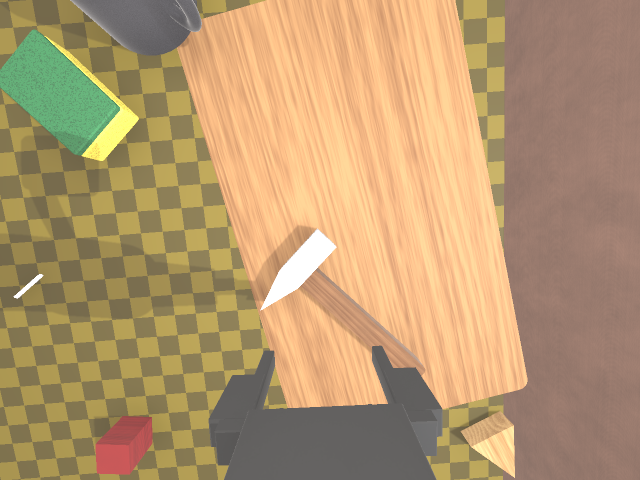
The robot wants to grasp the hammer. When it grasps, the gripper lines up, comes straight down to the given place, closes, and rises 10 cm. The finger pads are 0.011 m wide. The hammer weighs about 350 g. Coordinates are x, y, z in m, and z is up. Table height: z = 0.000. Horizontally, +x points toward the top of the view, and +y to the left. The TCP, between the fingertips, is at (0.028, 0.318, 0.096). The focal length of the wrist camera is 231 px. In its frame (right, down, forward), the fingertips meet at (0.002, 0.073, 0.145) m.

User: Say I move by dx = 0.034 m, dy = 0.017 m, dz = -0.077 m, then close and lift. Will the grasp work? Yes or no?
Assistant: Yes

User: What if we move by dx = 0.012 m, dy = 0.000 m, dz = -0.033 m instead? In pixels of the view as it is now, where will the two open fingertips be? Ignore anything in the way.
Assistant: (282, 317) and (362, 313)

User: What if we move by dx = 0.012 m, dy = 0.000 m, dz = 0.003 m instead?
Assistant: (273, 342) and (373, 338)
